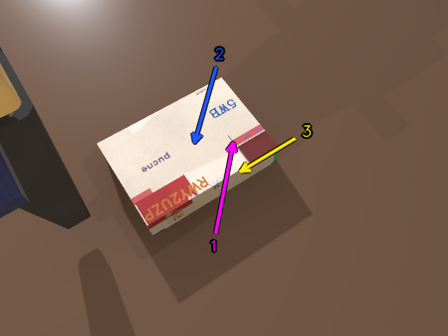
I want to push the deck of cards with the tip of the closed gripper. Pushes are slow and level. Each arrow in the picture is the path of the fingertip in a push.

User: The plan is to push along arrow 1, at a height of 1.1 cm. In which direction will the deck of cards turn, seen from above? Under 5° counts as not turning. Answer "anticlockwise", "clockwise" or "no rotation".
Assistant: anticlockwise

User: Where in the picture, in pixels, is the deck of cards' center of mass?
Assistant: (189, 152)

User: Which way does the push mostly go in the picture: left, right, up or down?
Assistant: up

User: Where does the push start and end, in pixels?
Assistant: From (215, 232) to (233, 143)
